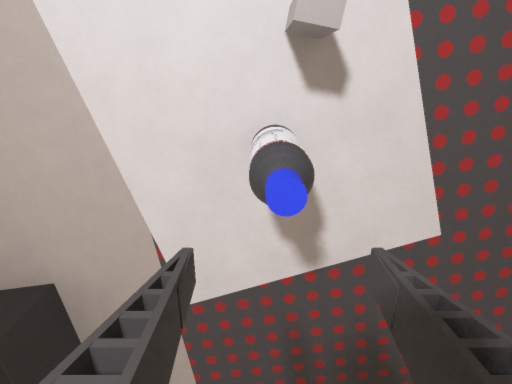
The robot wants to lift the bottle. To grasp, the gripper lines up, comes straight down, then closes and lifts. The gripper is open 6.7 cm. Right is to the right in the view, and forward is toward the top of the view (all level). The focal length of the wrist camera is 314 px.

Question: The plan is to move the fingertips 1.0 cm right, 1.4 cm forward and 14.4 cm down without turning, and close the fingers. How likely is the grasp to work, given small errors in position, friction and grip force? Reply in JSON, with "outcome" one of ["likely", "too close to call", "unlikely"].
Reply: {"outcome": "too close to call"}

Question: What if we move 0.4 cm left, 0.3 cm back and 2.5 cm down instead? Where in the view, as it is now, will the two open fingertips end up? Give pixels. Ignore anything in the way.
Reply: (196, 241) and (341, 241)

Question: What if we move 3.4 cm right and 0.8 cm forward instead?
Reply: (282, 246) and (461, 246)

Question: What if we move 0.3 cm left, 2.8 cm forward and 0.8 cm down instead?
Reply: (184, 189) and (362, 189)

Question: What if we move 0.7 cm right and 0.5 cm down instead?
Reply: (215, 258) and (383, 258)

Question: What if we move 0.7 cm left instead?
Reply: (177, 265) and (351, 265)

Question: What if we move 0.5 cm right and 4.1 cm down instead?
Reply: (220, 218) and (352, 218)

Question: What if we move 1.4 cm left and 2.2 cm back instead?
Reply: (165, 311) and (328, 311)

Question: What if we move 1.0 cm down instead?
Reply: (199, 251) and (360, 251)
